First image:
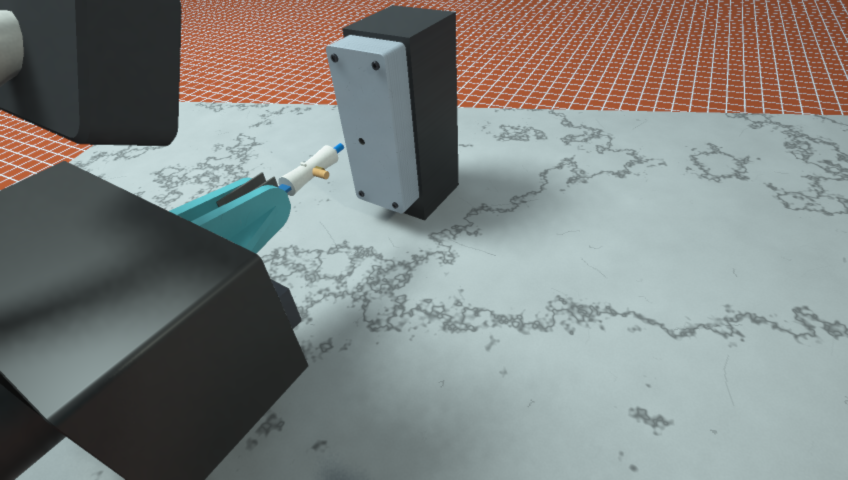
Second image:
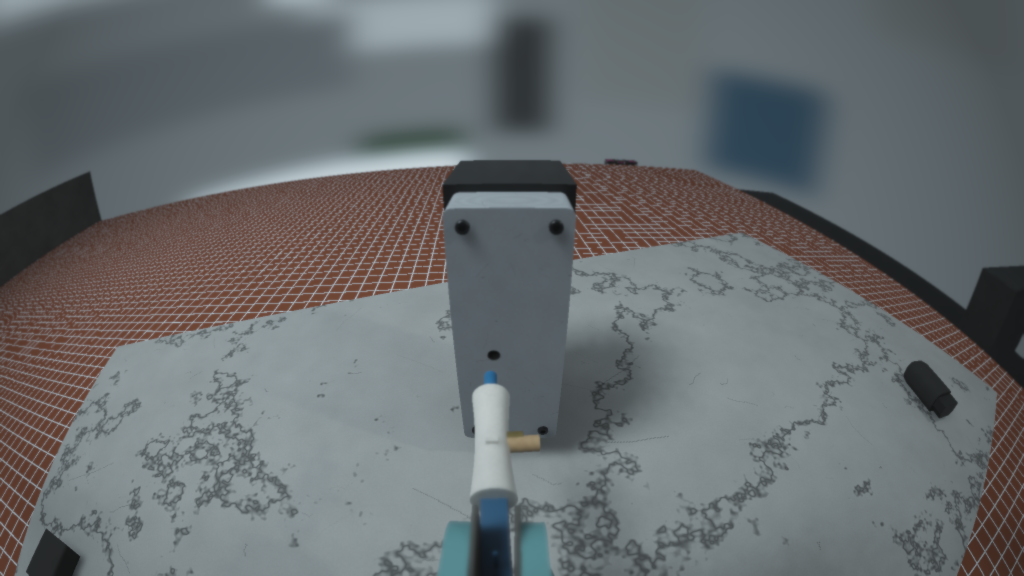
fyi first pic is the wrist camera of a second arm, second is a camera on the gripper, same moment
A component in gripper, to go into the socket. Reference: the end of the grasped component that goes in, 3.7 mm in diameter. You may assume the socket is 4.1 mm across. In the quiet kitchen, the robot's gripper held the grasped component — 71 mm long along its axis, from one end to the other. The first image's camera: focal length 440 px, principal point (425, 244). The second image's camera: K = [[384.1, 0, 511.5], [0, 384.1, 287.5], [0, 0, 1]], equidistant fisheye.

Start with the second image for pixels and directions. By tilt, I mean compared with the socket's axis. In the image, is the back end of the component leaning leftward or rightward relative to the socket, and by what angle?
Rightward, 3.2°
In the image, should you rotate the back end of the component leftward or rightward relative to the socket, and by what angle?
Leftward, 3.2°
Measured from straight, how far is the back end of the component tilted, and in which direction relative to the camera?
1.7°, toward the camera
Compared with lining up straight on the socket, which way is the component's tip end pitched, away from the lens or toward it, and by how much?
Away from the lens, 1.7°
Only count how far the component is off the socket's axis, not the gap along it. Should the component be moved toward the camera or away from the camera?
away from the camera
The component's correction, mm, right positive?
1 mm
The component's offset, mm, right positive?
-1 mm
